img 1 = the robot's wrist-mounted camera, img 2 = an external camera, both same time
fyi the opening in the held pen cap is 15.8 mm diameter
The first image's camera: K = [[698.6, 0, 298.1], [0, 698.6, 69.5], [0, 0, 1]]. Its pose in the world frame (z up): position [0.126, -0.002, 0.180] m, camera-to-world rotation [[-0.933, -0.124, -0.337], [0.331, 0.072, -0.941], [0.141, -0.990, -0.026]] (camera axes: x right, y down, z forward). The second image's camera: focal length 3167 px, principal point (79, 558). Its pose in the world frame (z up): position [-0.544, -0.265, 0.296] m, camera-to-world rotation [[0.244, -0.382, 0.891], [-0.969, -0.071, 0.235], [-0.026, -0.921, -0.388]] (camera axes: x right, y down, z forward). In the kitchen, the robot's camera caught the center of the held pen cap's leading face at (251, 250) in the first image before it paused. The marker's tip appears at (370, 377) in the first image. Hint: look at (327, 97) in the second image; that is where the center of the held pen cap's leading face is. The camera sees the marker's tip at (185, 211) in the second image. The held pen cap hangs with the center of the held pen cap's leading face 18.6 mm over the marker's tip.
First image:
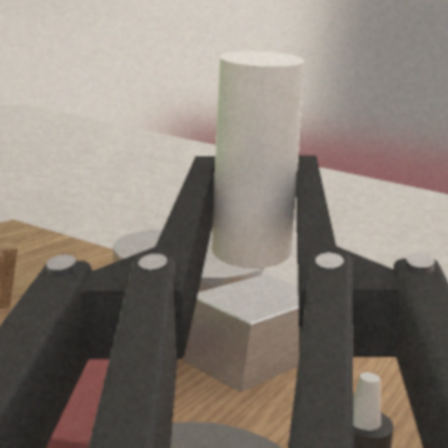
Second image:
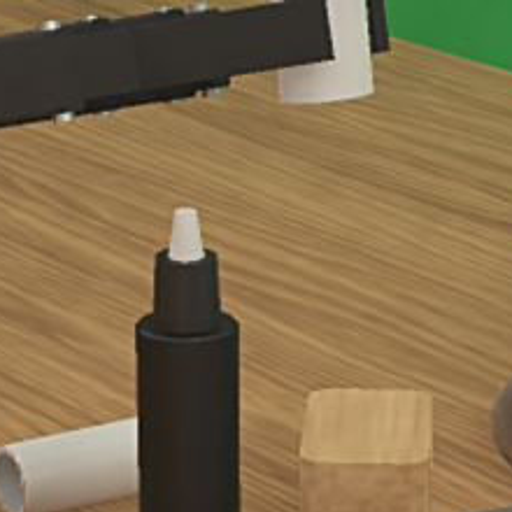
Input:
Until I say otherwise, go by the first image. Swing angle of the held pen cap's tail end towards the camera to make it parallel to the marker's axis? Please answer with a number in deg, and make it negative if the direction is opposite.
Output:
-9

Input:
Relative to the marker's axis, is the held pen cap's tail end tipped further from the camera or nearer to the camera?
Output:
nearer

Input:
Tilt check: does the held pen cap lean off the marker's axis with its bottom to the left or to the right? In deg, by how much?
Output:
4° right

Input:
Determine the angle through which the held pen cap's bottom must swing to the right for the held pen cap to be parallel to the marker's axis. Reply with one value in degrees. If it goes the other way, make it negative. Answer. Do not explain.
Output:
-4

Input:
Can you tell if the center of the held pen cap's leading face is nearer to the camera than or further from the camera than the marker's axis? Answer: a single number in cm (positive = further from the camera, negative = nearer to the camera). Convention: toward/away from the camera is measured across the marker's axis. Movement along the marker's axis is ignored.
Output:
+1.41

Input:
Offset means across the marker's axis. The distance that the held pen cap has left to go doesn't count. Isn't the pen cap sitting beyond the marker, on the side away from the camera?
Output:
Yes

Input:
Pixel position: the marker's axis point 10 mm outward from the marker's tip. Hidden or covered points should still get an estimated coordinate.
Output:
(376, 331)

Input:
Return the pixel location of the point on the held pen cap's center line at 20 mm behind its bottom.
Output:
(256, 168)

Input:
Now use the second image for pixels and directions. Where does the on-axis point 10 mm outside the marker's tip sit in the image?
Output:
(184, 162)

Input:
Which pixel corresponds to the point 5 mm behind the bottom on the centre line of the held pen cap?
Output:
(324, 72)

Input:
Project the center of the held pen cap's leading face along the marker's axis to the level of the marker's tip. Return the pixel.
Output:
(326, 186)

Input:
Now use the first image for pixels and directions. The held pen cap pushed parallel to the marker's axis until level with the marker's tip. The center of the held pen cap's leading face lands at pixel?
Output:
(240, 328)

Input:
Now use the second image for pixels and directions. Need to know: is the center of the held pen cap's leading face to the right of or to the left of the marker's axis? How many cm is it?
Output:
2.86 cm right

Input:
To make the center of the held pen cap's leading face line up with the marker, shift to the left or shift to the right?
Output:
left
